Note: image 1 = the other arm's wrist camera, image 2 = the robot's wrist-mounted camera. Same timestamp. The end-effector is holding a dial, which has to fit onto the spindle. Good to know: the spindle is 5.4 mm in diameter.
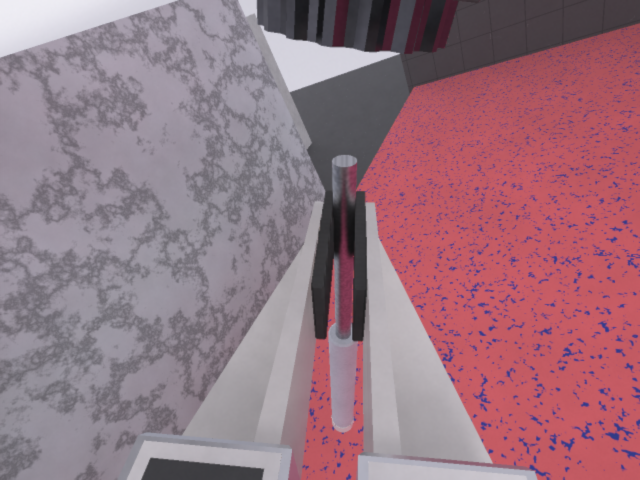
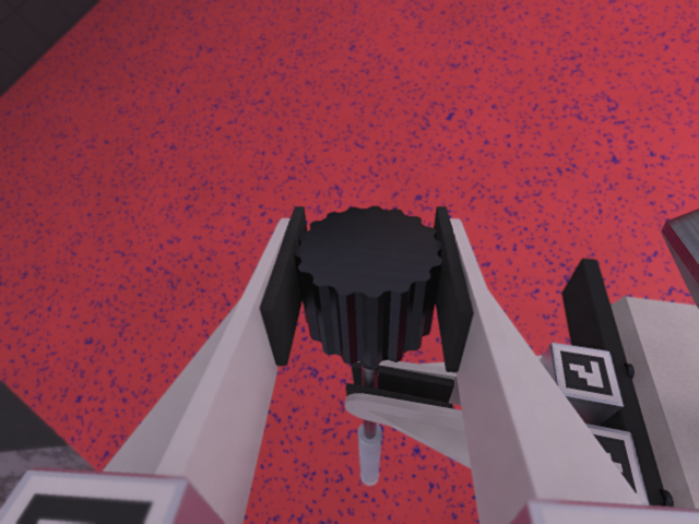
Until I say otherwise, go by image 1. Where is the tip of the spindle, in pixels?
(344, 160)
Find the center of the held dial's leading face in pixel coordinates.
(351, 31)
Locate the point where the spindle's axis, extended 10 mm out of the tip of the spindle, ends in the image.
(344, 114)
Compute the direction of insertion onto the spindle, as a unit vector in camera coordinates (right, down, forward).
[0.04, 0.75, 0.66]
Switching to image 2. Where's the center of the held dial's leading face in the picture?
(368, 312)
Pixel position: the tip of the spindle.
(370, 361)
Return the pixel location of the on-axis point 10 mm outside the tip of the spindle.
(370, 344)
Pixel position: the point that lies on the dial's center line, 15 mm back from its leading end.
(368, 267)
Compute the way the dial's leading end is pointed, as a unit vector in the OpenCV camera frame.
[0.04, 0.77, 0.64]
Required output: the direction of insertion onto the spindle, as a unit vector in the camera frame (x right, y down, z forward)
[0.04, 0.67, 0.74]
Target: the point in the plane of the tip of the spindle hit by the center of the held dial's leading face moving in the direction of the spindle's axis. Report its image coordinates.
(368, 358)
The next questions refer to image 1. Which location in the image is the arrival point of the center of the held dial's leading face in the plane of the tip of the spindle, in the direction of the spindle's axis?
(349, 159)
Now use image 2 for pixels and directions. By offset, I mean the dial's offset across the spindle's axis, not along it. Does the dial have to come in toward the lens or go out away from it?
in
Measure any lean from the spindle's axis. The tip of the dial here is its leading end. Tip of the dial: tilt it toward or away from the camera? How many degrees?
Away, 8°
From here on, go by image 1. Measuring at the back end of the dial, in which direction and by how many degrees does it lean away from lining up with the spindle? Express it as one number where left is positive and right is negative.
-8°
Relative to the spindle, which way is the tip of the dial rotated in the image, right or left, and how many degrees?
Left, 8 degrees
